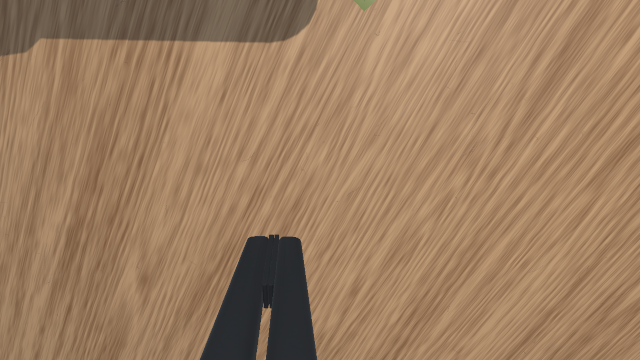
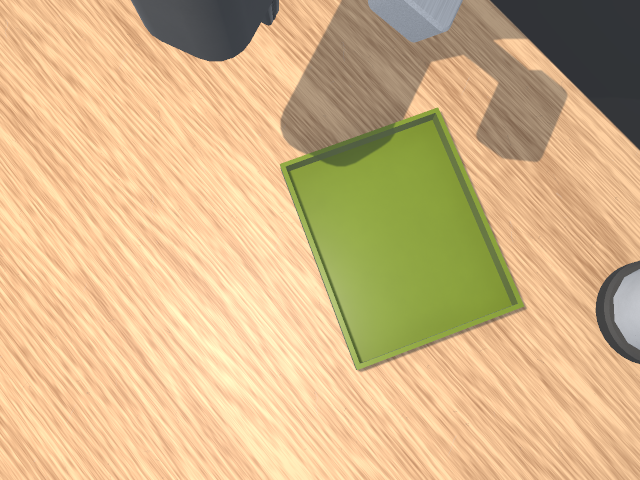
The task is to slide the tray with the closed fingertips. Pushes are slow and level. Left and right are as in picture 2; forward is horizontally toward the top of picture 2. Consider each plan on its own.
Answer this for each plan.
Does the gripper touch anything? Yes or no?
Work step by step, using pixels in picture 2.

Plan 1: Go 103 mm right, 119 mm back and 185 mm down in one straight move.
Path of the gripper's tip: (270, 16) to (407, 260)
Height above the table: 206 mm to 21 mm
Nothing is in the way.
Answer: No

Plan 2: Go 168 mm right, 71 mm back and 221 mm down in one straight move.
Path of the gripper's tip: (270, 16) to (472, 214)
Height above the table: 206 mm to -15 mm
After 262 mm, a finger hits the tray at (470, 192).
Answer: Yes

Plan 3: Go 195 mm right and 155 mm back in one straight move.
Path of the gripper's tip: (270, 16) to (618, 270)
Height above the table: 206 mm to 206 mm
Nothing is in the way.
Answer: No
